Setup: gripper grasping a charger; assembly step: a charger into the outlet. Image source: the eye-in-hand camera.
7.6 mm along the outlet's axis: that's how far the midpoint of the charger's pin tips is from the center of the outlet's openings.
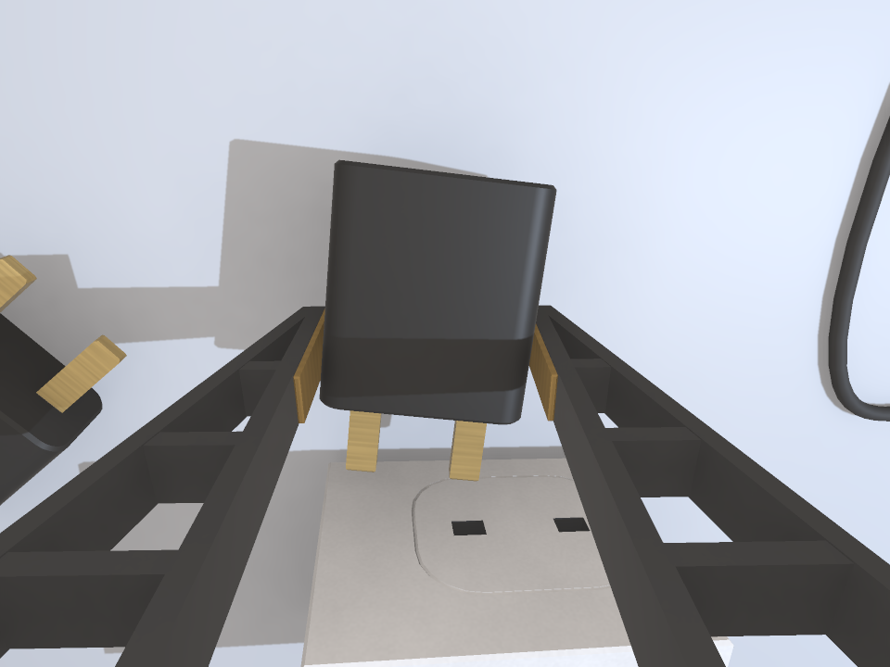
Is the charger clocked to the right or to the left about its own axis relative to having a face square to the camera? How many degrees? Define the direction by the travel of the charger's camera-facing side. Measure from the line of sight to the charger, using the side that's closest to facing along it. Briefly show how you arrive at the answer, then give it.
Across its leading end, its midline runs from (346, 466) to (477, 477)
Square to the camera, that would run from (346, 465) to (477, 478)
So it's rolled about 2° to the right
=> 2° right
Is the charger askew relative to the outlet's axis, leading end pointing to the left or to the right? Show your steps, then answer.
Leading end at (412, 472)
50 mm back along its center line: (438, 240)
If it were straight, that would be at (421, 242)
The difference has a component of 14.5 px to the right
At about 5.24 px/mm, that's 14.5 / 5.24 = 2.8 mm
Its rear end leans asin(2.8 / 50) = 3° that way, so its leading end points to the left
=> left
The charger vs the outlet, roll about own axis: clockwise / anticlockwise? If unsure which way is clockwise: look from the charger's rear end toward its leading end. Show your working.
Across its leading end, its midline runs from (346, 466) to (477, 477)
Matched to the outlet, that would run from (346, 469) to (476, 474)
So it's rolled about 5° clockwise
=> clockwise
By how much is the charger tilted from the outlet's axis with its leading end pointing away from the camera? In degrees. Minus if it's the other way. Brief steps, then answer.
If it were straight, the charger would be seen about 56° from end-on
It's seen about 61° from end-on
Its rear end leans 61 - 56 = 5° further from the camera, so its leading end points nearer to the camera
=> -5
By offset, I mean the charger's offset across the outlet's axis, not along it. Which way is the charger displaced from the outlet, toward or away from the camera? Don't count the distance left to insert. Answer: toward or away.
away
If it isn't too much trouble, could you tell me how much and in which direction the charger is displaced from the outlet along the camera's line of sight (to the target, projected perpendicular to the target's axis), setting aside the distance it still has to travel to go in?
4.7 mm away from the camera
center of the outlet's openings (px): (520, 526)
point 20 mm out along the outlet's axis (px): (530, 442)
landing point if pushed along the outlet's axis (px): (411, 501)
